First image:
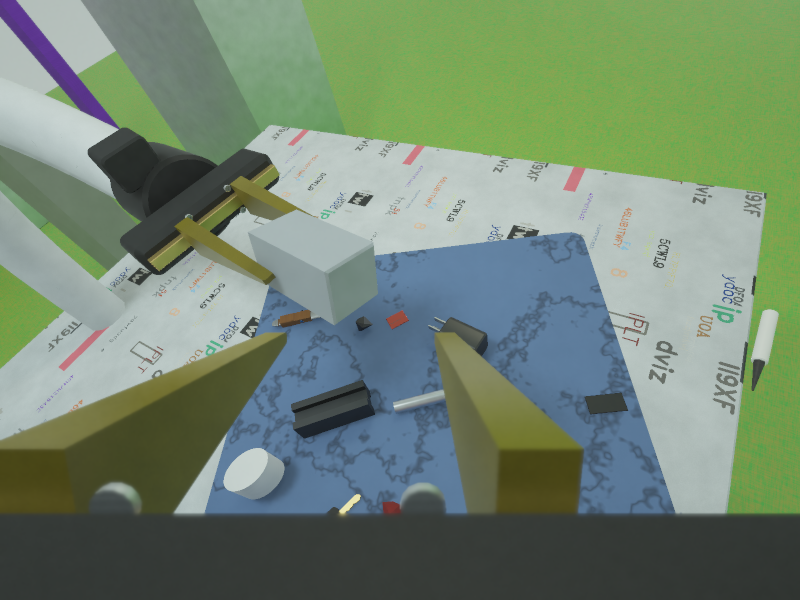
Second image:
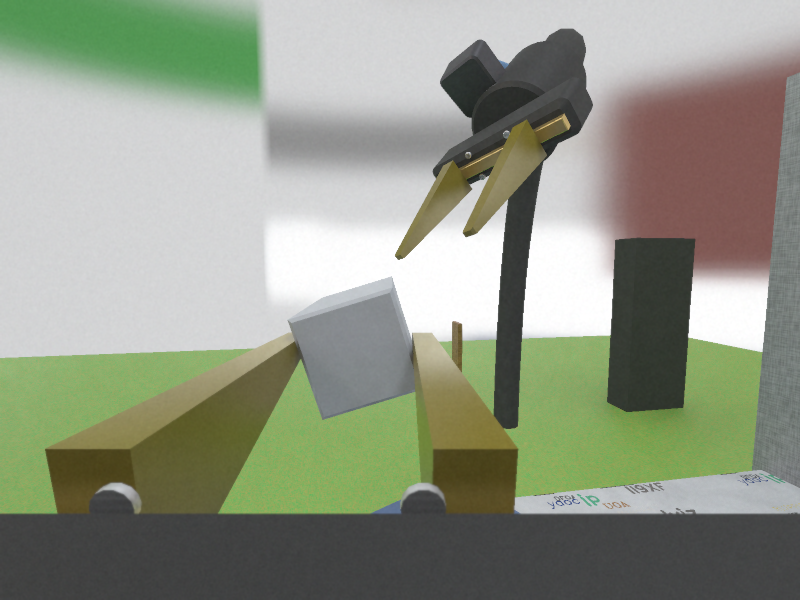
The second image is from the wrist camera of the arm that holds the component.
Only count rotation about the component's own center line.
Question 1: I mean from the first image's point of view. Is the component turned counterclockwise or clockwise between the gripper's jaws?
Clockwise

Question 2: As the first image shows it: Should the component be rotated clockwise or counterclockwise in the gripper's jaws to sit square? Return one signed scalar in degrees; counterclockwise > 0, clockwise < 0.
17

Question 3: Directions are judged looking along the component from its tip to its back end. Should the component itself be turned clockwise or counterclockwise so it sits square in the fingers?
Counterclockwise

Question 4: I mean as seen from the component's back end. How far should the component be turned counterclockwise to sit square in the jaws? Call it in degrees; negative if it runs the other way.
-17
